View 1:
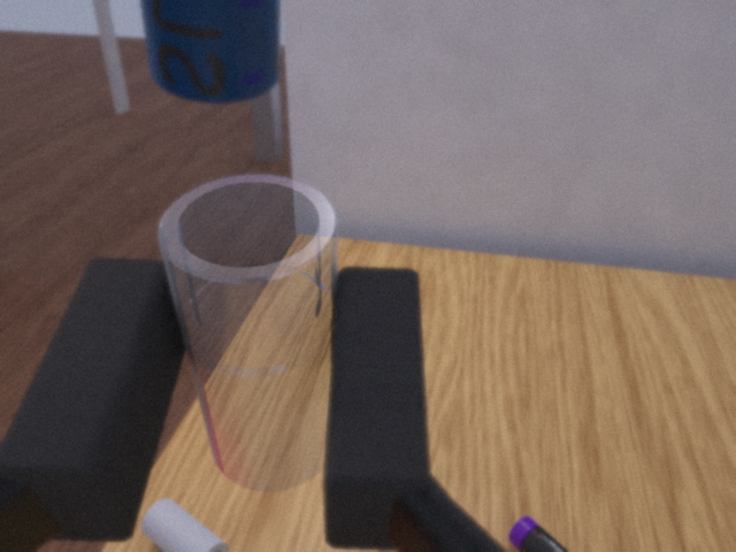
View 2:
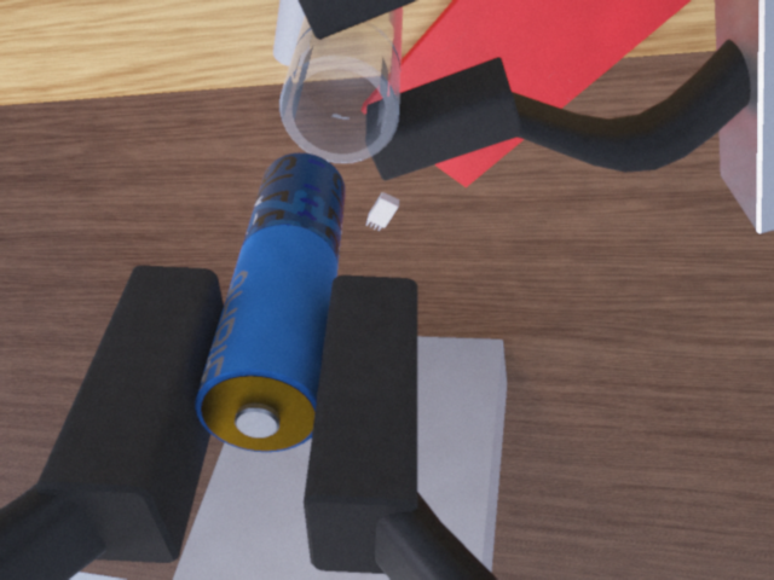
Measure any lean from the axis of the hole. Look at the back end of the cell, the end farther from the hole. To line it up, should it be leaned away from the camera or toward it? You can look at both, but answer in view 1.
Away
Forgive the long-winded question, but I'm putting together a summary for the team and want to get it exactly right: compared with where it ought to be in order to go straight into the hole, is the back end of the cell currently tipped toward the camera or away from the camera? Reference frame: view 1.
Toward
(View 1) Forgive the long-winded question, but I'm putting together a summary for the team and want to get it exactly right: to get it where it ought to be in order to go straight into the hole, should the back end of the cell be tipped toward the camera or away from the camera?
Away
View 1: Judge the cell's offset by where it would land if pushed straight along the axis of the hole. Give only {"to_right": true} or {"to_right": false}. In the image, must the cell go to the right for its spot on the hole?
{"to_right": true}
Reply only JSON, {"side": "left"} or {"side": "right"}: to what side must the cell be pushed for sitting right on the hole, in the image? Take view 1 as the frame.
{"side": "right"}
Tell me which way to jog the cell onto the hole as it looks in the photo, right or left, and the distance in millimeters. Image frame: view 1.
Right, 1.6 millimeters
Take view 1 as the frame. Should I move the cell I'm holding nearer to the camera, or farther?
I should move it nearer.
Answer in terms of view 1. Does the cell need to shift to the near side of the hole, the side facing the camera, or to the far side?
near
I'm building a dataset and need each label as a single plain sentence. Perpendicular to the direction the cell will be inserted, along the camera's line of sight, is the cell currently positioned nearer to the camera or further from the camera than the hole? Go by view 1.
It is positioned further from the camera.
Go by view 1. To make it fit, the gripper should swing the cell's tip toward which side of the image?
Right
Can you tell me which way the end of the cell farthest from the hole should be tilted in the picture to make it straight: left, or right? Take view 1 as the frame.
Left
